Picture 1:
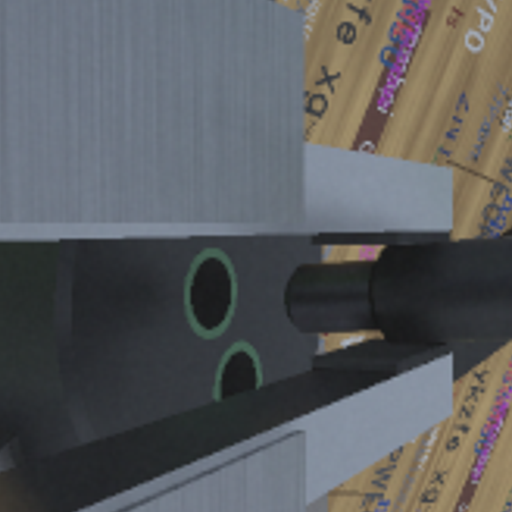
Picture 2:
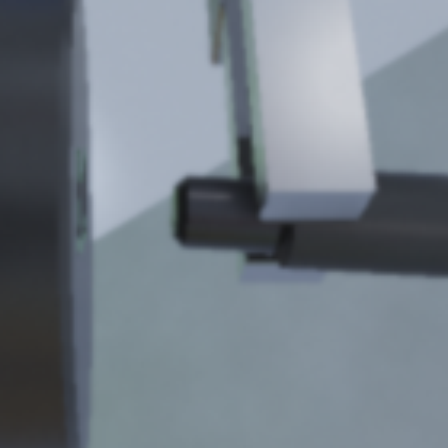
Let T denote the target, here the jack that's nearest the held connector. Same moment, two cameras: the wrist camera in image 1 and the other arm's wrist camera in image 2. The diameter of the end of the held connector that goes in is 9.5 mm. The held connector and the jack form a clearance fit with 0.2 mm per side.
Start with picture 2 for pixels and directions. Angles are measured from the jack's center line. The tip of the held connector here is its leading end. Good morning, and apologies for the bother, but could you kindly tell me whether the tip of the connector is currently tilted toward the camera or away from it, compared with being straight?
Toward

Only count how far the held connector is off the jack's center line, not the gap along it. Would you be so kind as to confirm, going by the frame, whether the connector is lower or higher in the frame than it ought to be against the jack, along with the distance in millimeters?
Lower, 2.3 mm

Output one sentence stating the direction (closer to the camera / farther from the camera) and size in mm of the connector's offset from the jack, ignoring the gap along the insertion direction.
The connector is 1.9 mm closer to the camera.

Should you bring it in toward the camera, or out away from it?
Out away from it

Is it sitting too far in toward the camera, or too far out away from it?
Too far in toward the camera

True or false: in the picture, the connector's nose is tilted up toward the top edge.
True
